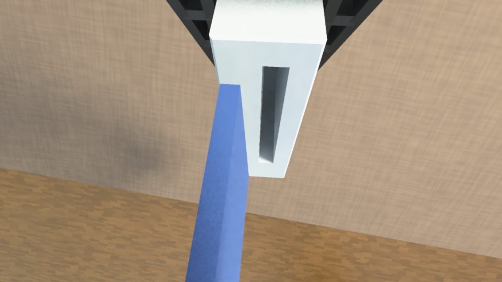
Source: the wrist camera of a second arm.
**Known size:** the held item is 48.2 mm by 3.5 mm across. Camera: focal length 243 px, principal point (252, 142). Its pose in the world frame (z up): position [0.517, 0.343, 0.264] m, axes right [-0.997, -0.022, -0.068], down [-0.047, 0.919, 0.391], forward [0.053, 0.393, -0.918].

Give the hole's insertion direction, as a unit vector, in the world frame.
[0.00, -0.62, -0.78]
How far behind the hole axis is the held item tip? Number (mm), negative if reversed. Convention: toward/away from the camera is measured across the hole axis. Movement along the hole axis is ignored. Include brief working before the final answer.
Tip at (239, 144), hole at (269, 129)
Gap along the axis ≈ 9.2 mm
Pushed straight in, it lands at (242, 115)
Its miss has a component of 12.2 px toward the viewer
Scale that way ≈ 1.88 px/mm
Offset = 12.2 / 1.88 = 6.5 mm
Final answer: -6.5
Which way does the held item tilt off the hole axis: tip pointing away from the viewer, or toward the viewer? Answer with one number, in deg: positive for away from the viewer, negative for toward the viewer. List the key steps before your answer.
If it were straight, the held item would be seen about 62° from end-on
It's seen about 65° from end-on
Its rear end leans 65 - 62 = 3° away from the viewer, so its tip points toward the viewer
Final answer: -3
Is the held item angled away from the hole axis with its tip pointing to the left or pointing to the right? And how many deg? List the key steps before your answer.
Tip at (239, 144)
30 mm back along its center line: (224, 275)
If it were straight, that would be at (225, 275)
The difference has a component of 1.7 px to the left
At about 4.9 px/mm, that's 1.7 / 4.9 = 0.3 mm
Its rear end leans asin(0.3 / 30) = 1° that way, so its tip points to the right
Final answer: right, 1°
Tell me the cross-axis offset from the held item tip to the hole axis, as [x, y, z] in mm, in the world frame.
[-7.7, 5.4, -4.3]
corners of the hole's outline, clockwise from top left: (262, 66), (289, 67), (273, 163), (258, 162)
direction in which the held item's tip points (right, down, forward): [0.08, -0.89, 0.44]
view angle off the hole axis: 58°
